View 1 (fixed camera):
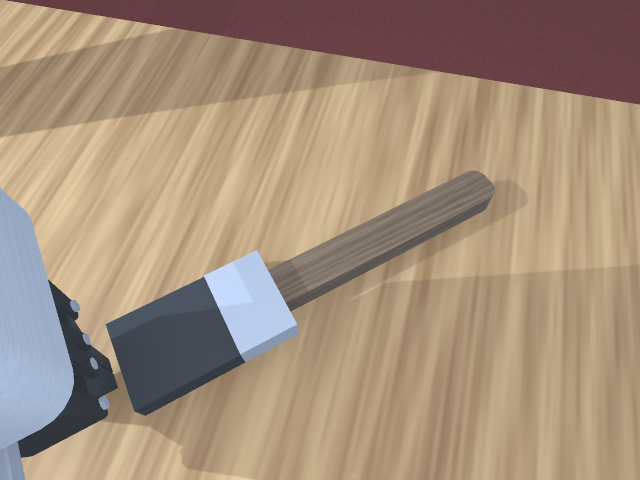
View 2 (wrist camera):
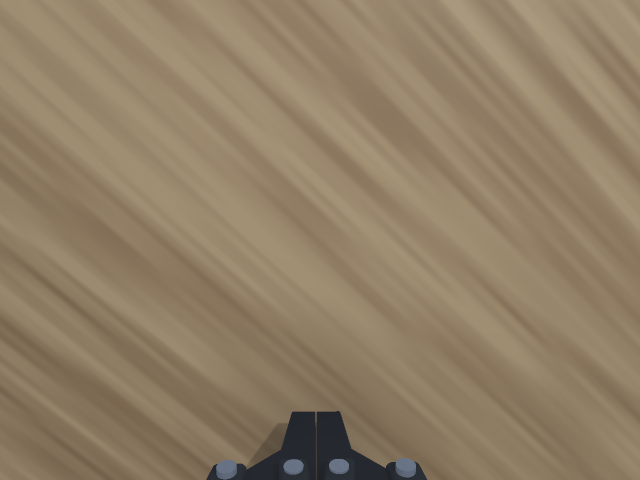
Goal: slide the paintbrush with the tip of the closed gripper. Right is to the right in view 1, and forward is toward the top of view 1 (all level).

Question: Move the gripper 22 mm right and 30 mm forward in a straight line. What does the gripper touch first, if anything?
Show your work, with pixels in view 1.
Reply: Path of the gripper's tip: (85, 387) to (151, 317)
Height above the table: 7 mm to 7 mm
After 4 mm, a finger hits the paintbrush at (116, 357).
Answer: The paintbrush
